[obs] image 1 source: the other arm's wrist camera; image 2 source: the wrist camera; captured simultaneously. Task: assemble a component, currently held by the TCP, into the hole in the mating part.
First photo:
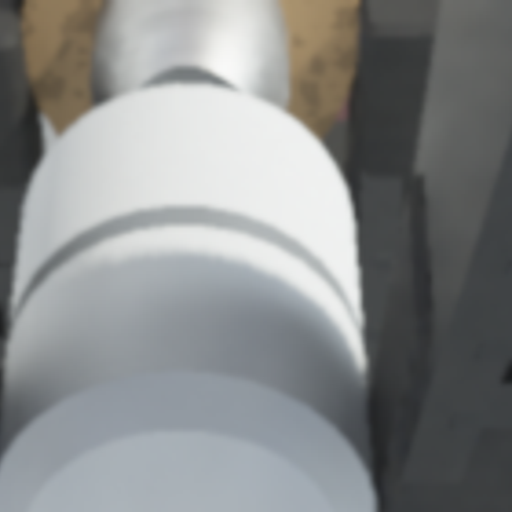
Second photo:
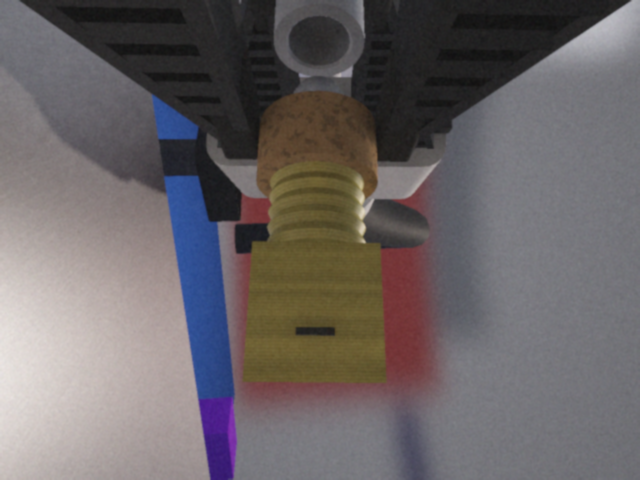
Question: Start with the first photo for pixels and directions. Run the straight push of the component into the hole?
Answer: Yes. It's lined up and straight, so push it straight in.
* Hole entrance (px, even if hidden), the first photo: (187,249)
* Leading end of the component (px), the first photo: (188,131)
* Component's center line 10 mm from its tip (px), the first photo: (190,42)
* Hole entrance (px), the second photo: (319,44)
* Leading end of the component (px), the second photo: (318,90)
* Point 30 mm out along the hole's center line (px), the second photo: (317,171)
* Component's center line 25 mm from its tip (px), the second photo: (316,206)
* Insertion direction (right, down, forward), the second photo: [0.01, -0.94, 0.34]
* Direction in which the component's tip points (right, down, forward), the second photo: [0.01, -0.94, 0.34]
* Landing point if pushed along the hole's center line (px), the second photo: (318,44)
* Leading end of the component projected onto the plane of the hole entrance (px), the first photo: (186,250)
